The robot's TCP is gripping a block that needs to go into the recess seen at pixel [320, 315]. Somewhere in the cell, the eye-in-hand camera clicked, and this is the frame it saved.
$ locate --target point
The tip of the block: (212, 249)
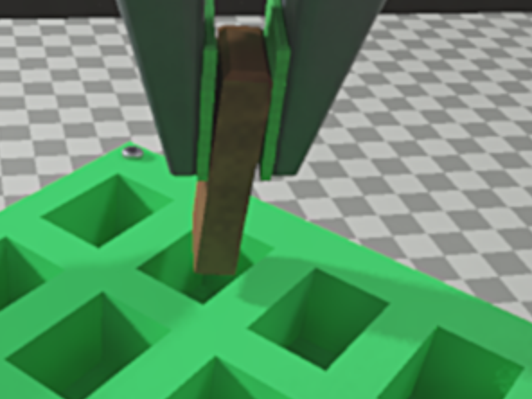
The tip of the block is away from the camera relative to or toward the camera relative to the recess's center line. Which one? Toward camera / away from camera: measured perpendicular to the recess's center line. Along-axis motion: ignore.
Away
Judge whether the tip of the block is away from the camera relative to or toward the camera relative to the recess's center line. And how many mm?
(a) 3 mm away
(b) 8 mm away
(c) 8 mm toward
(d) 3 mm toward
b
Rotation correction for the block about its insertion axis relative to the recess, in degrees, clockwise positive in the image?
+39.1
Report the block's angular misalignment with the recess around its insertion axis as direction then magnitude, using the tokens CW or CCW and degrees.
CCW 39.1
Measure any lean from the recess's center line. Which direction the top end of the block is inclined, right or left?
It is inclined to the right.
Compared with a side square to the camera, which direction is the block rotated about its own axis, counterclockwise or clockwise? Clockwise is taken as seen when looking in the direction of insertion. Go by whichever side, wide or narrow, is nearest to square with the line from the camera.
Counterclockwise
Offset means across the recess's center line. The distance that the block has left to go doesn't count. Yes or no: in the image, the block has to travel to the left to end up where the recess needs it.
No
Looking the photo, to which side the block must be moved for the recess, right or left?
Right
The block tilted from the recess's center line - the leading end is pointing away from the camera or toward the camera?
Away
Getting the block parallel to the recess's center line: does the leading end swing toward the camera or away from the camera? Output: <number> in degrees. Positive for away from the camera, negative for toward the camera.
-6.6
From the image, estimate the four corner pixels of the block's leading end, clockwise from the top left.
(197, 224), (223, 226), (228, 275), (199, 273)
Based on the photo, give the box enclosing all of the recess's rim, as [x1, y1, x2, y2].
[245, 267, 391, 371]
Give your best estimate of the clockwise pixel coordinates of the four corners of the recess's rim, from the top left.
(245, 328), (315, 267), (391, 303), (325, 371)
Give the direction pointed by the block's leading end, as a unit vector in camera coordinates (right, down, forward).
[-0.07, 0.67, 0.74]
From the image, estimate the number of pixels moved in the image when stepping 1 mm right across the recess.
6.3
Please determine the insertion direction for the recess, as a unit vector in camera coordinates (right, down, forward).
[-0.06, 0.75, 0.66]
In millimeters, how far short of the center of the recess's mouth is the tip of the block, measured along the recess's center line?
4 mm
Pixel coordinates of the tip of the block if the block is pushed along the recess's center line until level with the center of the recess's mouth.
(209, 266)
